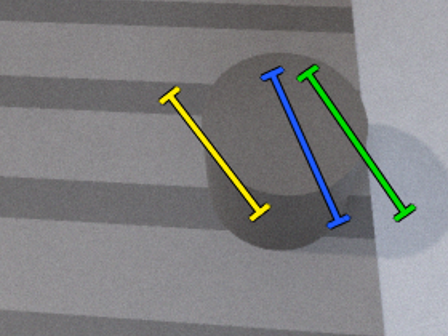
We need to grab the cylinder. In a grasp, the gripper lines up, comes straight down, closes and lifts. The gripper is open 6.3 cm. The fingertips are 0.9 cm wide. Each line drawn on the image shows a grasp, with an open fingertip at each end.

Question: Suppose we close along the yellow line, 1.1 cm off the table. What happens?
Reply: A finger hits the cylinder on the way in.
